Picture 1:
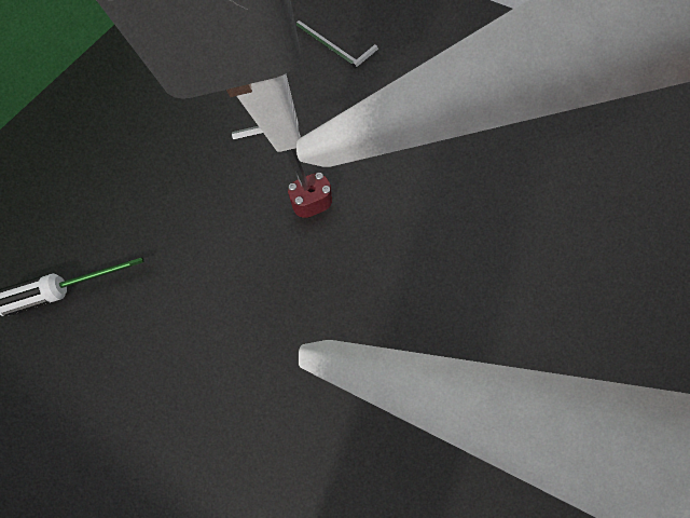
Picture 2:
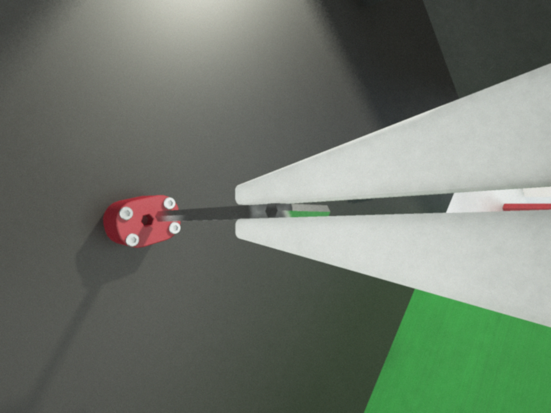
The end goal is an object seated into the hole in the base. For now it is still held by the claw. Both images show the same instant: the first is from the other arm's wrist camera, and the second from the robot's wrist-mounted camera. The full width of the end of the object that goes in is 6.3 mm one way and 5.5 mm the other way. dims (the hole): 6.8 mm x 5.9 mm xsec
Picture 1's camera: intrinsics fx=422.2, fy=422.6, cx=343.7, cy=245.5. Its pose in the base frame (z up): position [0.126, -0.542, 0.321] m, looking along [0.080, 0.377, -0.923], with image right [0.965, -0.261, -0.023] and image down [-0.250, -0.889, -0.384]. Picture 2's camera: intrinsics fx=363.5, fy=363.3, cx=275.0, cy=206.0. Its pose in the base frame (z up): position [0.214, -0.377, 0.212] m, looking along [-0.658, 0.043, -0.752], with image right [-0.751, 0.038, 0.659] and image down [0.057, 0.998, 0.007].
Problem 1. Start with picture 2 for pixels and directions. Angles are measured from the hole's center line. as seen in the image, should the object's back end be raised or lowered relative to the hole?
it should be lowered.

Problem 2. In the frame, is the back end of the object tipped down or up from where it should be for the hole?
up

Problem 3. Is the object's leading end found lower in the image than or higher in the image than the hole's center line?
Higher

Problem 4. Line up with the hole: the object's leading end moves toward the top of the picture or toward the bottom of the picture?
Down

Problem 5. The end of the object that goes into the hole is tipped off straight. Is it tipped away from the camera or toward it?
toward

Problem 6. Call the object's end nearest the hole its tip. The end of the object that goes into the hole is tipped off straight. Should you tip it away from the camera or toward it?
away

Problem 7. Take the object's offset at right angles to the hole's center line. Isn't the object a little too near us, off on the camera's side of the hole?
No

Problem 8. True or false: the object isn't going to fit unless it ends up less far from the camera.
True

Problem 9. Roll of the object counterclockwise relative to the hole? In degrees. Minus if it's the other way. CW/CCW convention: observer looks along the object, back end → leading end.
-14

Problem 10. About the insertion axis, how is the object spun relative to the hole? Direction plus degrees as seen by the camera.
CW 14°

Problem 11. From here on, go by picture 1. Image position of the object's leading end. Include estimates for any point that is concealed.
(306, 187)

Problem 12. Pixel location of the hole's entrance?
(311, 188)

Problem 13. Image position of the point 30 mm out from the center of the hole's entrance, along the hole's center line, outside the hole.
(307, 168)

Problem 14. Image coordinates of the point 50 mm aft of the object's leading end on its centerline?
(292, 155)

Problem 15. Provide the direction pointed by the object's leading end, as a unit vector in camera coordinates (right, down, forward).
[0.11, 0.32, 0.94]

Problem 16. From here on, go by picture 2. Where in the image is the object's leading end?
(160, 216)

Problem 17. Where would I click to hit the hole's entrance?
(147, 220)

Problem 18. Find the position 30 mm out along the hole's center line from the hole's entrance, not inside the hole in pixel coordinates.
(173, 222)

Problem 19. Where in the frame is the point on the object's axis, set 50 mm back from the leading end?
(219, 213)

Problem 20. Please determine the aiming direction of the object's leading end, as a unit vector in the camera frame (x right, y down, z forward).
[-0.73, 0.04, 0.68]

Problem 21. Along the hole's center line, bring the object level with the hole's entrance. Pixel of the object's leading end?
(154, 216)

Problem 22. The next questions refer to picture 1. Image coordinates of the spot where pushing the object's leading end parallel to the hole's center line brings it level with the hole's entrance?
(307, 192)
